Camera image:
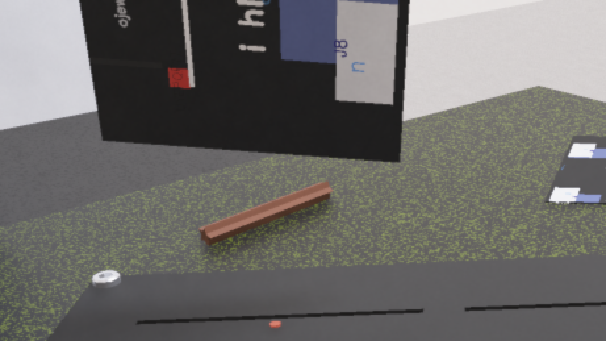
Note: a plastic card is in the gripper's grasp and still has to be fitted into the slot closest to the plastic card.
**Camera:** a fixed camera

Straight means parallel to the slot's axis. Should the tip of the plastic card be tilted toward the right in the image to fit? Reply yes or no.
yes
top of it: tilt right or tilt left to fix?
left
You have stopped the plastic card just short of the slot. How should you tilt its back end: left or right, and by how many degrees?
Left, 5°
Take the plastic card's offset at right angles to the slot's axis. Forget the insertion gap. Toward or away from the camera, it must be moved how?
Toward the camera
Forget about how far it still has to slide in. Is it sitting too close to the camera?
No
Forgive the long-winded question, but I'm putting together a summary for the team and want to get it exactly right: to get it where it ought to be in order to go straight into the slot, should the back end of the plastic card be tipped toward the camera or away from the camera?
Away
